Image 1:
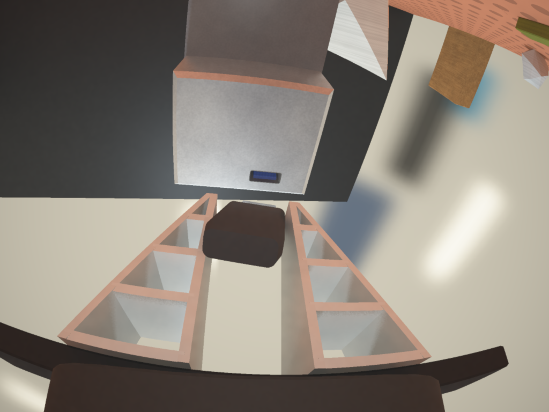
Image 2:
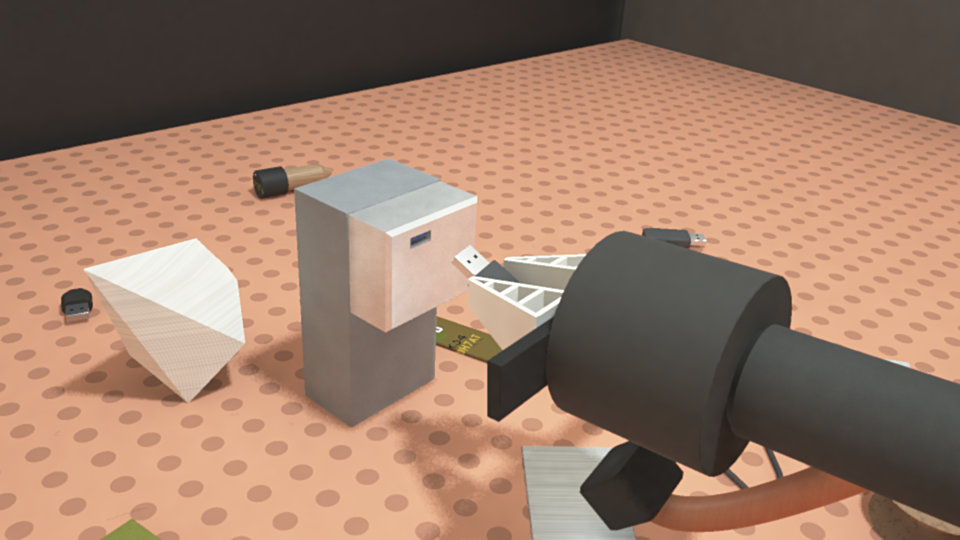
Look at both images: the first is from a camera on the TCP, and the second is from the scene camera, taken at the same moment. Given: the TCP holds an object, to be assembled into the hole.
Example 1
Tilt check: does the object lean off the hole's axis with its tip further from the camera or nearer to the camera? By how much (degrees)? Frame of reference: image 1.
further, 31.7 degrees
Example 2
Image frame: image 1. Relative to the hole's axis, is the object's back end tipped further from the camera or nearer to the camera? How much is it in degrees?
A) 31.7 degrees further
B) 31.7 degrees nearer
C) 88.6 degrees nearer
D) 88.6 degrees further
B
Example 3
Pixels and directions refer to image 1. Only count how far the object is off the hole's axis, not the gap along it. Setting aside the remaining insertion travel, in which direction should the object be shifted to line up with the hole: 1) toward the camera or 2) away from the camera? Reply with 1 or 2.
2
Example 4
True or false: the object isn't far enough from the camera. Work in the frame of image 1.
True
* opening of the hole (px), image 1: [265, 177]
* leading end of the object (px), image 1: [258, 208]
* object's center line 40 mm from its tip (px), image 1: [242, 241]
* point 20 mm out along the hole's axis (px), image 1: [268, 209]
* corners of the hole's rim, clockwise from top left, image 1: [250, 170], [281, 173], [279, 183], [249, 180]
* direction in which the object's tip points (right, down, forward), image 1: [0.04, -0.18, 0.98]
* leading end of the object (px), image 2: [460, 253]
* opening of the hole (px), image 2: [420, 239]
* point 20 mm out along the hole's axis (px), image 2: [453, 254]
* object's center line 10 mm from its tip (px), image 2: [477, 269]
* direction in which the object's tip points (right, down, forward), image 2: [-0.73, -0.67, 0.14]
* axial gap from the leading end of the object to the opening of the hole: 20.4 mm
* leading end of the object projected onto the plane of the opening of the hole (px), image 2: [426, 237]
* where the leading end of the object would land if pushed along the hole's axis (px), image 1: [257, 175]
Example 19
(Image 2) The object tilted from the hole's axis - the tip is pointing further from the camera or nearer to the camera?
nearer
